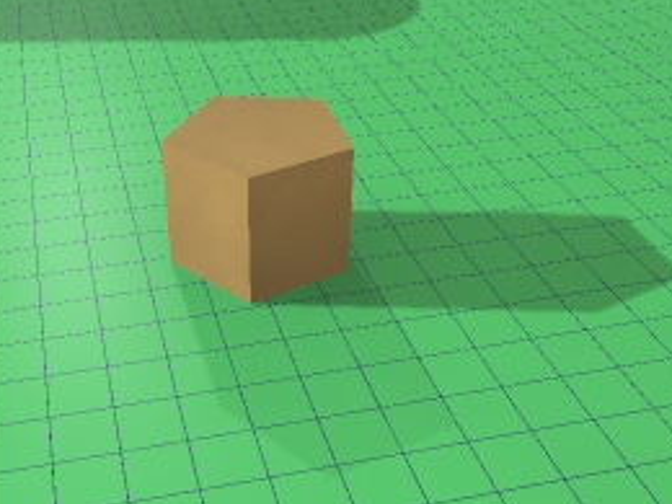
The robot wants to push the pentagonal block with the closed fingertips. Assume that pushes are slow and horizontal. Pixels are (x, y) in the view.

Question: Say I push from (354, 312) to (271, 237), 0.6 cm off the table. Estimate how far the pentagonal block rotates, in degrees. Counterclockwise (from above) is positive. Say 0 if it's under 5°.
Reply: 0
